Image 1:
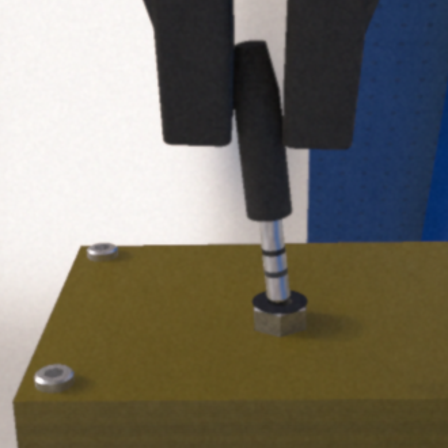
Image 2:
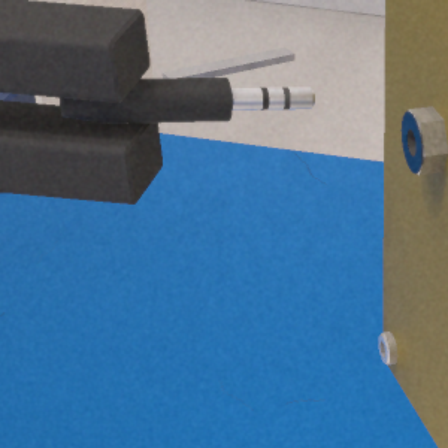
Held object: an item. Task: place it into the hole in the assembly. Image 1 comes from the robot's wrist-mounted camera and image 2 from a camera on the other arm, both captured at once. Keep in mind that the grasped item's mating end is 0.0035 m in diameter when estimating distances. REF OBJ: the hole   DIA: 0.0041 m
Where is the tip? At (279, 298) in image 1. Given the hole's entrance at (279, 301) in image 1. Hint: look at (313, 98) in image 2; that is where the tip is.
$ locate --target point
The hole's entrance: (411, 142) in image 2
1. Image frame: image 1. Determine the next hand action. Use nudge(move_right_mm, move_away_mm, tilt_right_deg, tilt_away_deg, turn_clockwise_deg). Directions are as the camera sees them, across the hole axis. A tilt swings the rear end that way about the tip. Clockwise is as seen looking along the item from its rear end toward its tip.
nudge(0.1, 19.7, 5, 1, 0)
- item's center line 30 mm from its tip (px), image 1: (257, 109)
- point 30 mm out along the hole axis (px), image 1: (277, 134)
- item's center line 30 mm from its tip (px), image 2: (124, 101)
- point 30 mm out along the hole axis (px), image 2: (220, 166)
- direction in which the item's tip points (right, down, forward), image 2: [0.91, -0.10, 0.40]
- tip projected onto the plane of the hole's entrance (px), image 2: (371, 91)
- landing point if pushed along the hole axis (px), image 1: (279, 356)
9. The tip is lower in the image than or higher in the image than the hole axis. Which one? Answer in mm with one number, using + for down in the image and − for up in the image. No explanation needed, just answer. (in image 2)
-8.7
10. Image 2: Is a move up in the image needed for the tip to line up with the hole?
no
